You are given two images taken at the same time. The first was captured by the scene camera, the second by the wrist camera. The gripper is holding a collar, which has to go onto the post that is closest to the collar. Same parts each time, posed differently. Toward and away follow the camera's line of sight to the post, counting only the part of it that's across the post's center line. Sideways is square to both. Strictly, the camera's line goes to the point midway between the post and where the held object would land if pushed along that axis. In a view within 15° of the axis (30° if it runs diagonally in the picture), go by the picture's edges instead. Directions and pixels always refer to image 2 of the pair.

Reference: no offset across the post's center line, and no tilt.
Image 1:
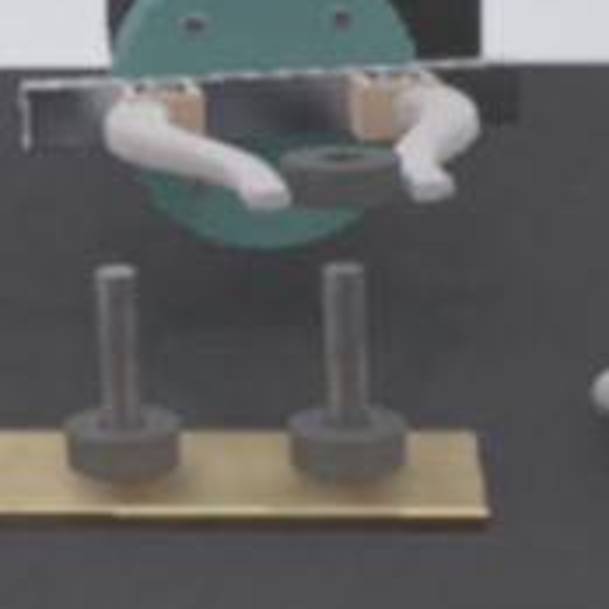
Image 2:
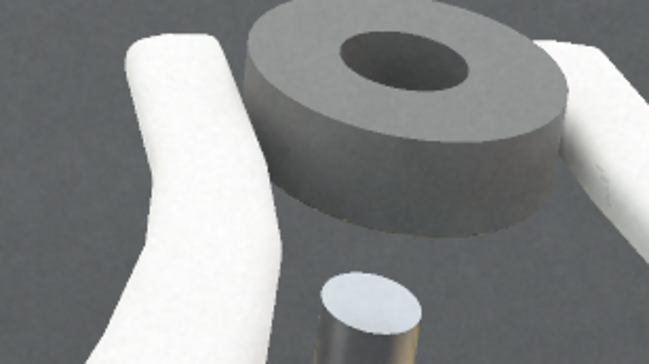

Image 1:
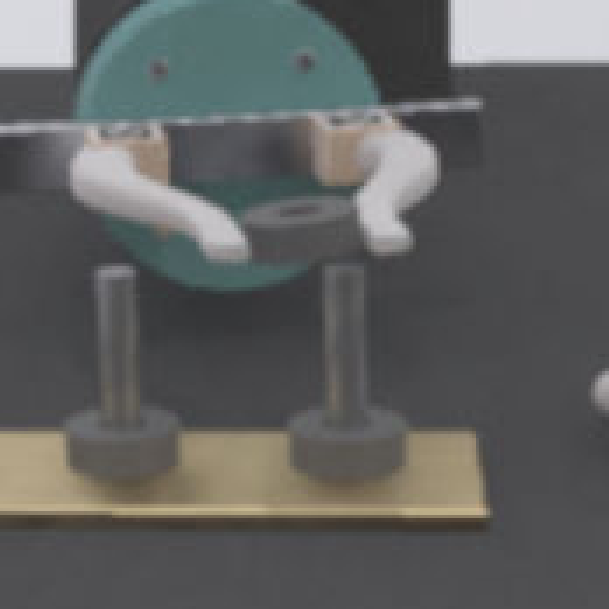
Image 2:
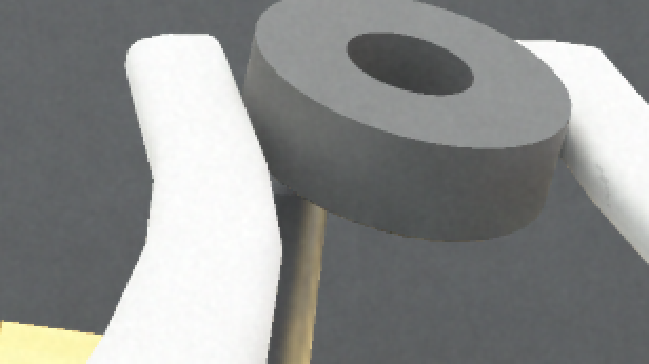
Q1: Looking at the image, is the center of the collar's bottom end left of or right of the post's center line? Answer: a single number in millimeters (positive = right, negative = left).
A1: 7.5
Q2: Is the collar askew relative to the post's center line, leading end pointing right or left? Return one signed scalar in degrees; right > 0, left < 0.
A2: -5

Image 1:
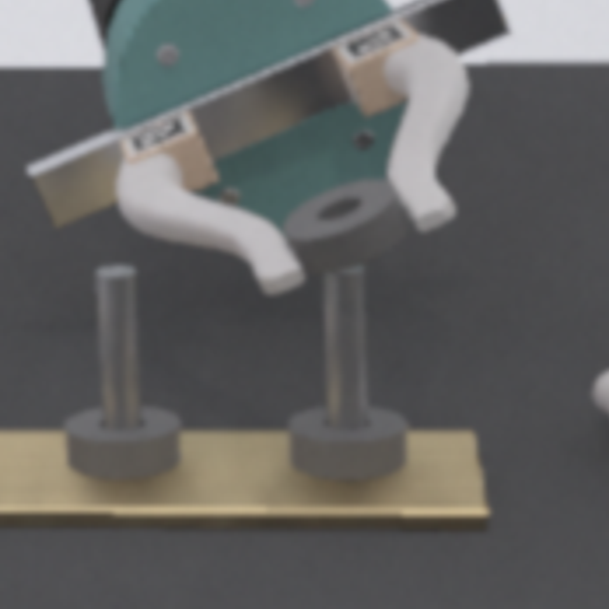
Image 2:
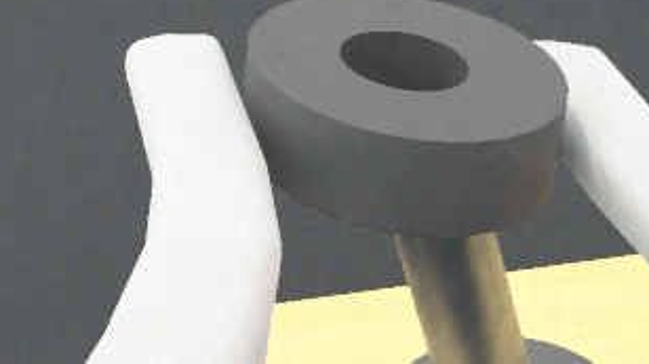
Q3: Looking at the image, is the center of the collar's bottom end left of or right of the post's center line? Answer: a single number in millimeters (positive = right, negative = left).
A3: -2.1
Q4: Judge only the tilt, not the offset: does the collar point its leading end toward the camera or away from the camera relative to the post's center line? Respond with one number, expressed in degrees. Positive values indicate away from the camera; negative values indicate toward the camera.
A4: -9
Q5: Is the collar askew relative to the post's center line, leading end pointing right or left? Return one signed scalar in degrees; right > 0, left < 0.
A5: -20
